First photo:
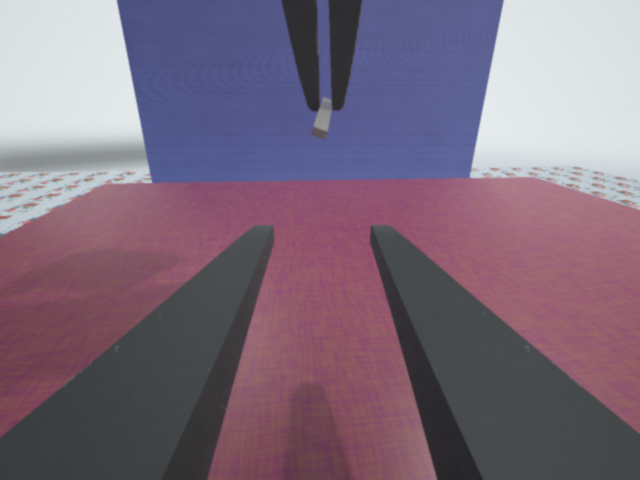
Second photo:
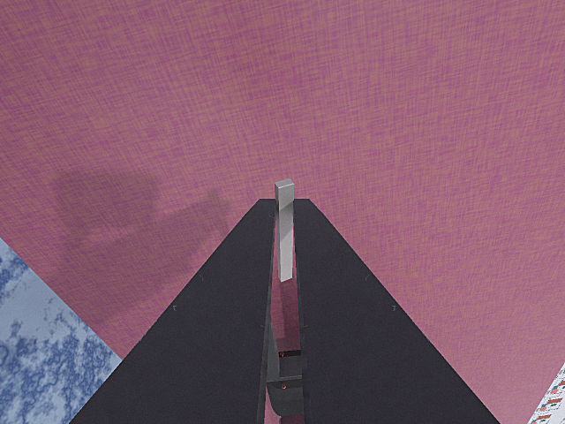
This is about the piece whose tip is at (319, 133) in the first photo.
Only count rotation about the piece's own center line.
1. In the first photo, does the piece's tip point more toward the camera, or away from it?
Toward
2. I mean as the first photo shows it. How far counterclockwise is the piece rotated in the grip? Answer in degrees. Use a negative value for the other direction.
-24
